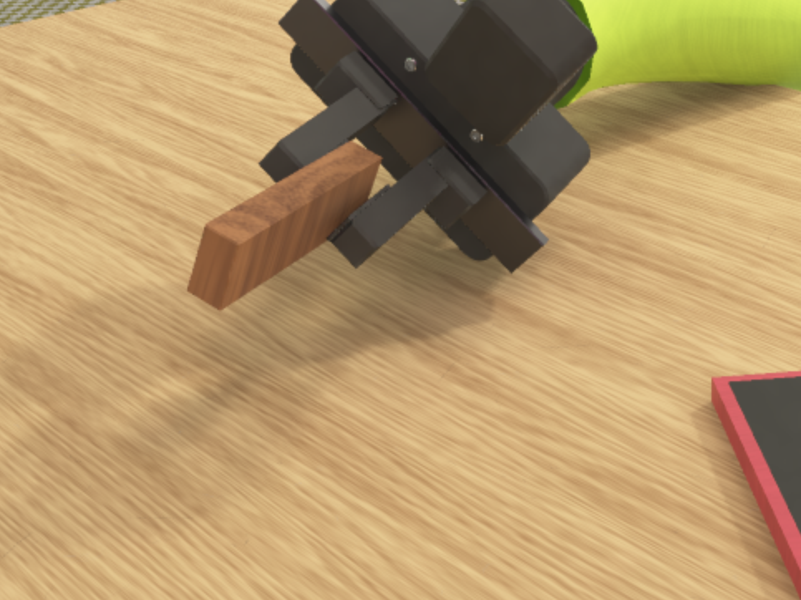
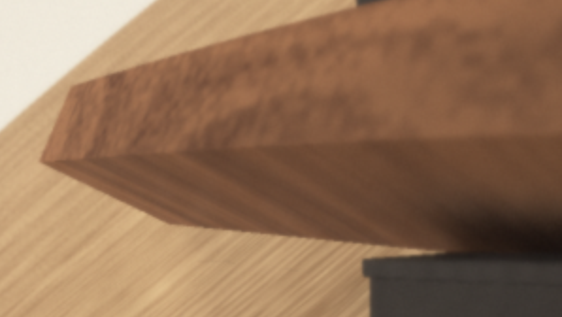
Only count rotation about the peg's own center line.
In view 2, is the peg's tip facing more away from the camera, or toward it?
Away
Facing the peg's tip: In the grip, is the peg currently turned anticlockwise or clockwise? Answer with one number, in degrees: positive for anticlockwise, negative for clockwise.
23
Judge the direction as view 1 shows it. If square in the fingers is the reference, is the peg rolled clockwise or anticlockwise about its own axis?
Anticlockwise
